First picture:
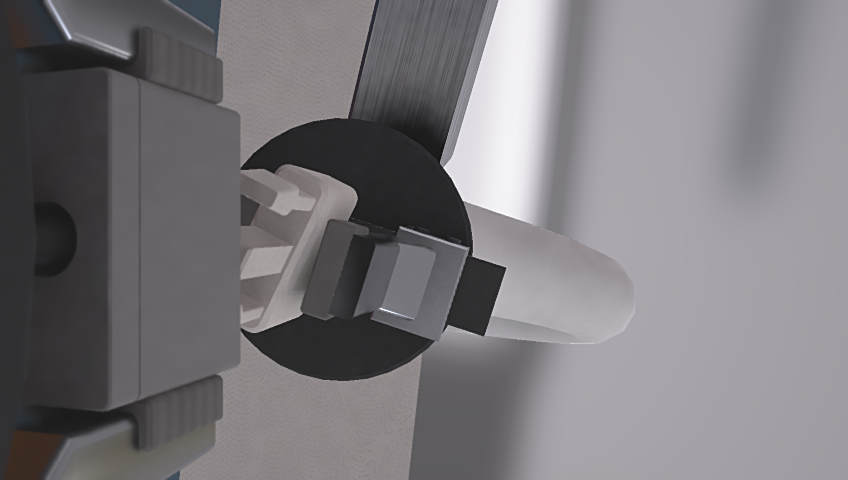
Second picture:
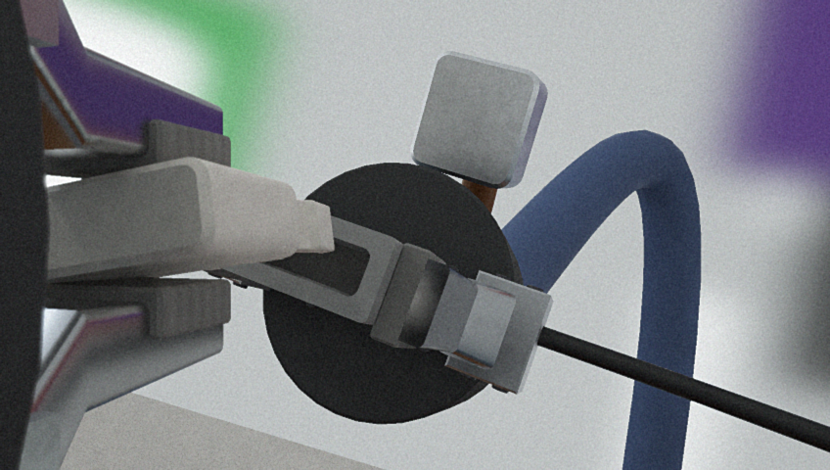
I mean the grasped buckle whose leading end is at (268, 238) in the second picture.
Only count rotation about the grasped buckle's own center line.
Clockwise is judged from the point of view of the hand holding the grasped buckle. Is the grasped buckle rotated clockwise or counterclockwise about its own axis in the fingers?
Counterclockwise
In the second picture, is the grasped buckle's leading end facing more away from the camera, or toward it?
Away
